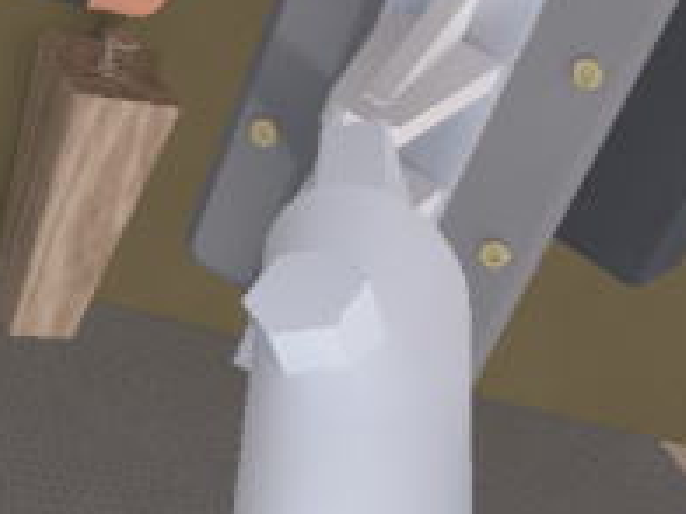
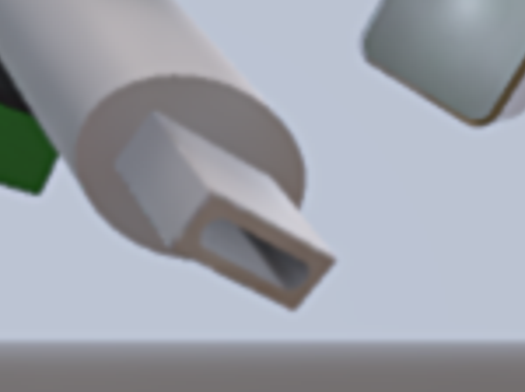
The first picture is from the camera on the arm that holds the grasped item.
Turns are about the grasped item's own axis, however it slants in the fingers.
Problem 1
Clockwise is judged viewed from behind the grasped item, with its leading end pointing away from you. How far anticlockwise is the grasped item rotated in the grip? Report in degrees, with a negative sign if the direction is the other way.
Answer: 11
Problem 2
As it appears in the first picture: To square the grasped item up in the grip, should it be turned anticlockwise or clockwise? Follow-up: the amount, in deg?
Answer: 11° clockwise
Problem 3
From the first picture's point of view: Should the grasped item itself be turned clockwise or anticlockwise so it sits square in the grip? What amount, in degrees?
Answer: 11° clockwise
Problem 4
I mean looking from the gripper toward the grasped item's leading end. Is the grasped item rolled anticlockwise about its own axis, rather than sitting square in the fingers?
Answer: Yes
